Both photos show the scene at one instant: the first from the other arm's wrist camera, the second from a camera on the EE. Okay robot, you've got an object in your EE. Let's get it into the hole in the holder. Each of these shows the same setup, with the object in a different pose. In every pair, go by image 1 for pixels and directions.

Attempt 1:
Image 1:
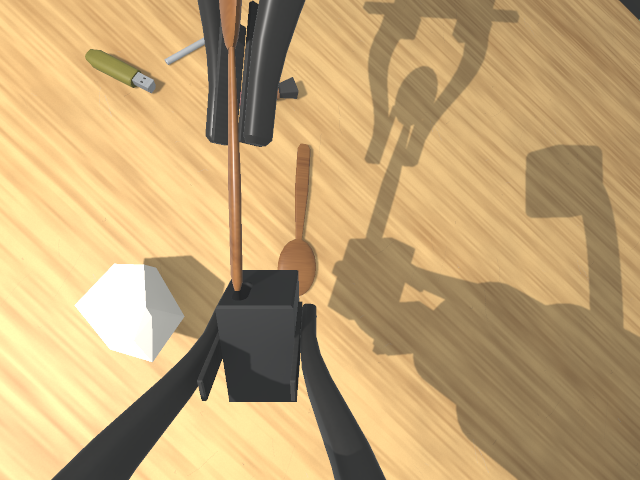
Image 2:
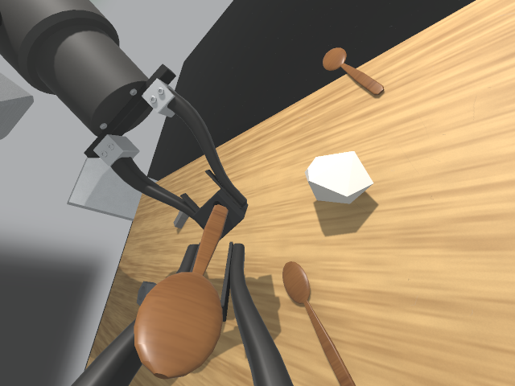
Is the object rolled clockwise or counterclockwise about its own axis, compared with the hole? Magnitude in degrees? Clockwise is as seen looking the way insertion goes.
Counterclockwise, 22.6°
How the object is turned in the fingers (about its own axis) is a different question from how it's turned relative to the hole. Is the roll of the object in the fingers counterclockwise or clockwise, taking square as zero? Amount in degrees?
Clockwise, 25.1°
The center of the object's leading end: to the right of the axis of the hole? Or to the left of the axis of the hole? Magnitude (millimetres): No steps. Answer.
Left, 1.9 mm
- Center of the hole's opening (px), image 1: (242, 290)
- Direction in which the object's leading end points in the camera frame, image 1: [-0.05, 0.96, 0.26]

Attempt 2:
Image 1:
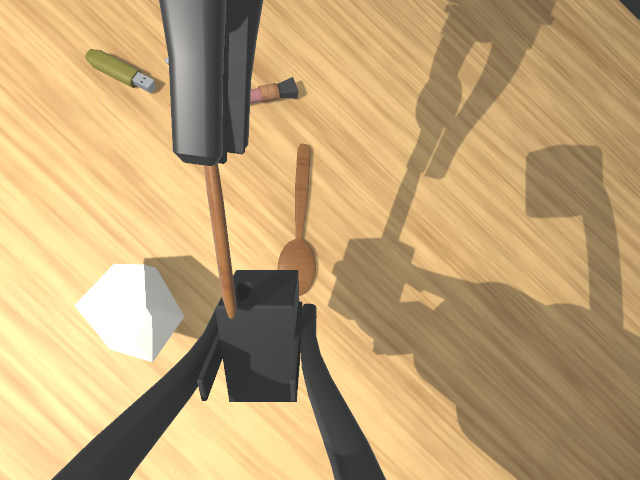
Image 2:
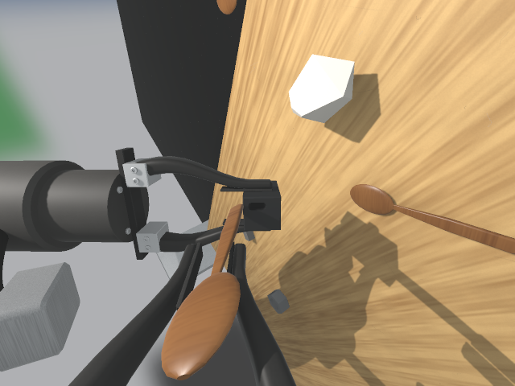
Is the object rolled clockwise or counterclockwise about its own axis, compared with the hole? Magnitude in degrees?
Counterclockwise, 25.6°
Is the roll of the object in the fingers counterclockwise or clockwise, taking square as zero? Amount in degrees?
Counterclockwise, 25.6°
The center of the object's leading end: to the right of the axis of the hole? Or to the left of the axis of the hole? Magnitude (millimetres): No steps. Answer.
Left, 4.7 mm
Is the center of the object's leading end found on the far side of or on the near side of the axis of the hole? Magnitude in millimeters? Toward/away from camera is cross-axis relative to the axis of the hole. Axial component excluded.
Near side, 13.0 mm
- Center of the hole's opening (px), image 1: (242, 290)
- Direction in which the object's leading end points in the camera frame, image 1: [-0.01, 0.91, 0.42]

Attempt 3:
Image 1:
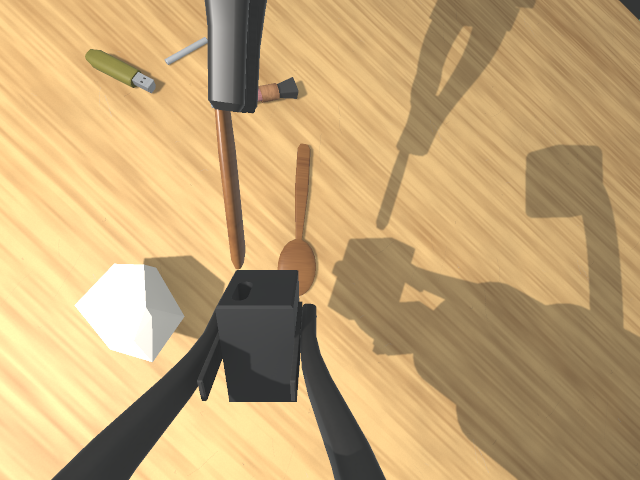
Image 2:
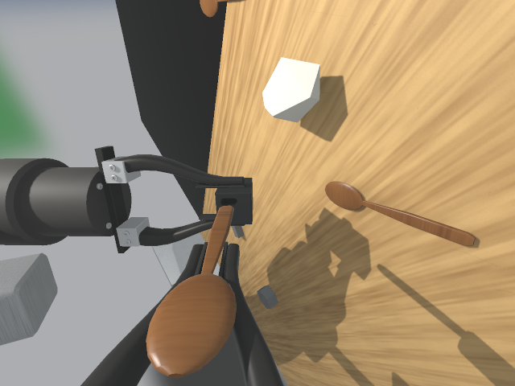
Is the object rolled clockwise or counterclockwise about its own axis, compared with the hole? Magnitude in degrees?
0.0°
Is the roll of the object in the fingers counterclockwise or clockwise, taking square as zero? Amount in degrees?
0.0°
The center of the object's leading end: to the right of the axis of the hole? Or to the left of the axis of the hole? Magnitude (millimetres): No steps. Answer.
0.0 mm
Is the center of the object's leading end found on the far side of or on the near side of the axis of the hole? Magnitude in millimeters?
0.0 mm
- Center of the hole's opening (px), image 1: (242, 290)
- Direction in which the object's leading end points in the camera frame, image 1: [0.00, 0.93, 0.38]

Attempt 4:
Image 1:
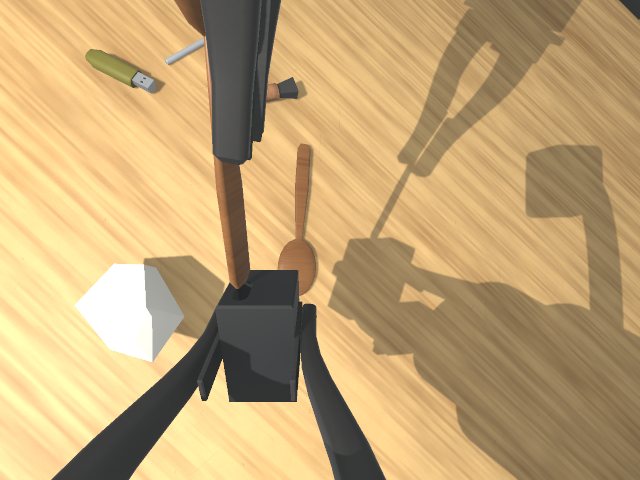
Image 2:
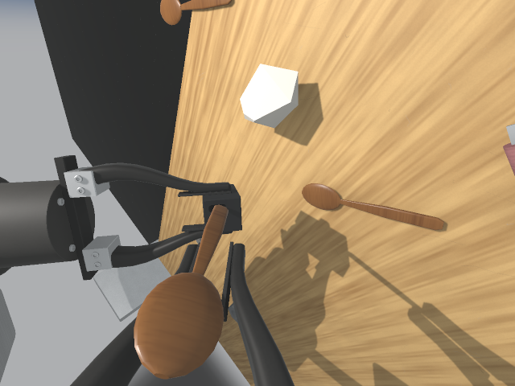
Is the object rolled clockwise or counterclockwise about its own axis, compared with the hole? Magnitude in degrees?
Clockwise, 22.2°
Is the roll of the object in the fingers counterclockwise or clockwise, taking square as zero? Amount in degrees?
Clockwise, 22.2°
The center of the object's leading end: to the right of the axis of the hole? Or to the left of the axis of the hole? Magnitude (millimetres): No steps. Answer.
Left, 0.2 mm
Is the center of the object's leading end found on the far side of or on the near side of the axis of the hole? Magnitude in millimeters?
Far side, 3.4 mm
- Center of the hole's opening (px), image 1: (242, 290)
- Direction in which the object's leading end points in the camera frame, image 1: [-0.06, 0.82, 0.56]
